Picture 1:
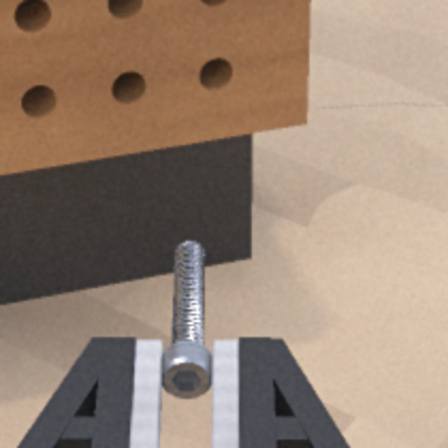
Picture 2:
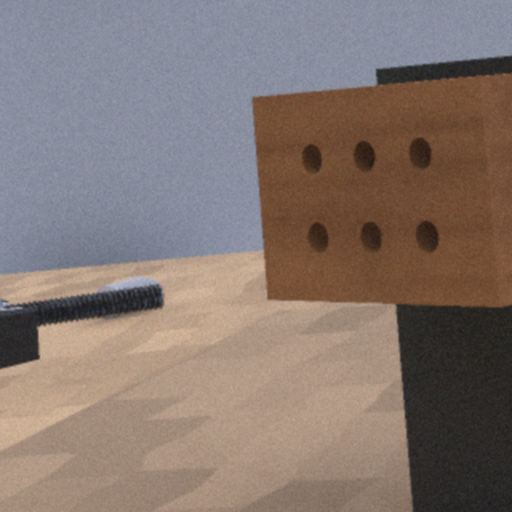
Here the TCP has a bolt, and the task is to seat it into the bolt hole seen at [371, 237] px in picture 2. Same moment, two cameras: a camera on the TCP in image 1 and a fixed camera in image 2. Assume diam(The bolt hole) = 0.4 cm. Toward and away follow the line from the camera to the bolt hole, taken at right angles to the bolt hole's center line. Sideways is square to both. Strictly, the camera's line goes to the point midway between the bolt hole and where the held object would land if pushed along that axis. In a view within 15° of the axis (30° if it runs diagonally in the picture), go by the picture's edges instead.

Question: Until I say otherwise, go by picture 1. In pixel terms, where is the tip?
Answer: (190, 253)
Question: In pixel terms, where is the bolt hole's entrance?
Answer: (128, 87)
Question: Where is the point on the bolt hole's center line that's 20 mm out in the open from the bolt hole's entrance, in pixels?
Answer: (184, 173)
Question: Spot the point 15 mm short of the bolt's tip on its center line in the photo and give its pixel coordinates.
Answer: (187, 342)
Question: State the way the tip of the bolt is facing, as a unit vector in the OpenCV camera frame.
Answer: [-0.02, -0.60, 0.80]
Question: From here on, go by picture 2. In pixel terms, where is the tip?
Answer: (160, 296)
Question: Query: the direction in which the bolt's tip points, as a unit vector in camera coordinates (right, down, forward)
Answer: [0.88, -0.04, 0.48]
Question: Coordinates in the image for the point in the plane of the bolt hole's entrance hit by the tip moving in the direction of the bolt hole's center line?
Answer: (357, 259)
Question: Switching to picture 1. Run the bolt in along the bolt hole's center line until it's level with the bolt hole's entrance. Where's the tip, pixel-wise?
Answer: (105, 113)
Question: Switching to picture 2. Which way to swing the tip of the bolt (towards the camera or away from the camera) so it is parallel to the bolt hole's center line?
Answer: away
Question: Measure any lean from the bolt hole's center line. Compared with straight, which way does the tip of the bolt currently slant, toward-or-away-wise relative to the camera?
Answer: Toward the camera
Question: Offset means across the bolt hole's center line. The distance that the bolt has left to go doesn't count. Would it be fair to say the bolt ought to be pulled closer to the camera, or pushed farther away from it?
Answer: pulled
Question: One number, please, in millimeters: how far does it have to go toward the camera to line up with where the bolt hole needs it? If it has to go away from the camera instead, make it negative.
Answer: +3.1 mm
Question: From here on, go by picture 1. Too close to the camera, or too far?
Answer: Too far.
